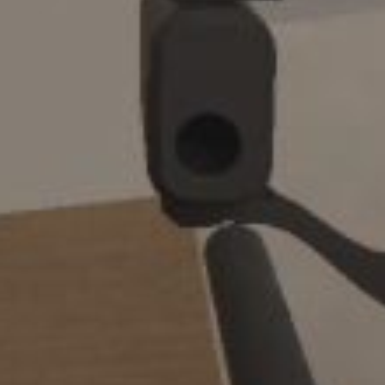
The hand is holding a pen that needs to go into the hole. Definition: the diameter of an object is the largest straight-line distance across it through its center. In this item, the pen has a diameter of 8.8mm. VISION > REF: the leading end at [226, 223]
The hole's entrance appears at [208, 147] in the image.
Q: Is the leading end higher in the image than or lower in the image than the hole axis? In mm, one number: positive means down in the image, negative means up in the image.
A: 3.2
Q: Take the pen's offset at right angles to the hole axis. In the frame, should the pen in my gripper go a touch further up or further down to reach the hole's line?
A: up
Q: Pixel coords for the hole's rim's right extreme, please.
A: [240, 147]
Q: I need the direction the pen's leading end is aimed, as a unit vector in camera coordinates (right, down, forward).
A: [0.05, -0.17, 0.98]
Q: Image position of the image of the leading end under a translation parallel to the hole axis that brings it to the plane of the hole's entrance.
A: [210, 164]
